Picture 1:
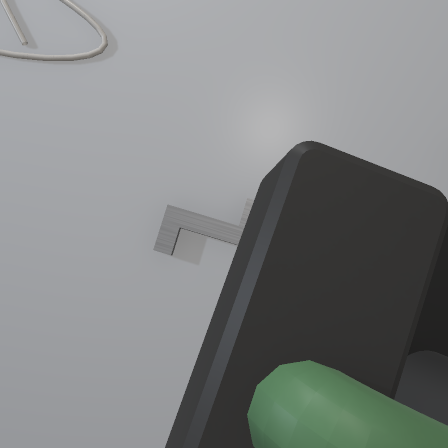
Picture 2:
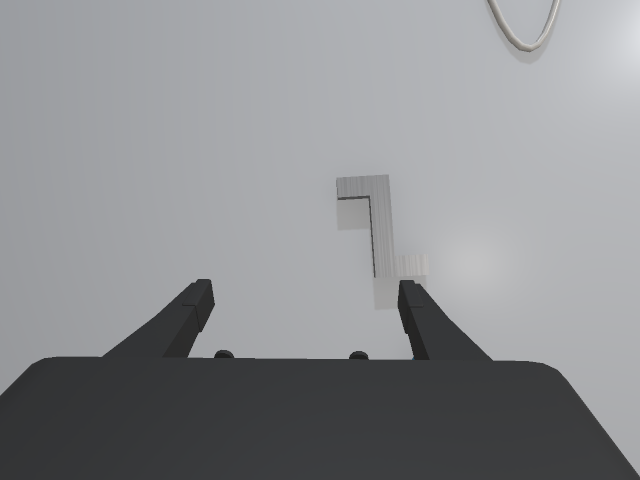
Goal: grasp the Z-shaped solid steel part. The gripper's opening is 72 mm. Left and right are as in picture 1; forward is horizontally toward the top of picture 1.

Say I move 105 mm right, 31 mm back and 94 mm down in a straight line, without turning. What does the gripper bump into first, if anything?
Nothing
